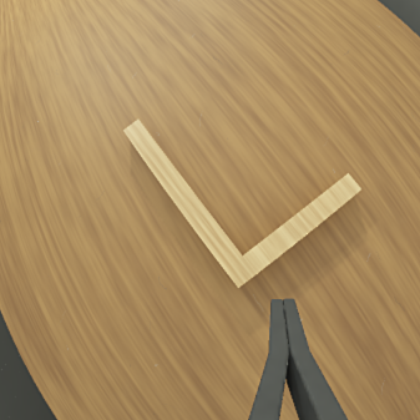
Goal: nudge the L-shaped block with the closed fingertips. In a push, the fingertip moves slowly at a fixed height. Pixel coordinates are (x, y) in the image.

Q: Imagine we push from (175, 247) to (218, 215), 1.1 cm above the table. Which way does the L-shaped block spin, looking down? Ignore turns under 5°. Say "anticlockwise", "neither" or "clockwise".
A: neither
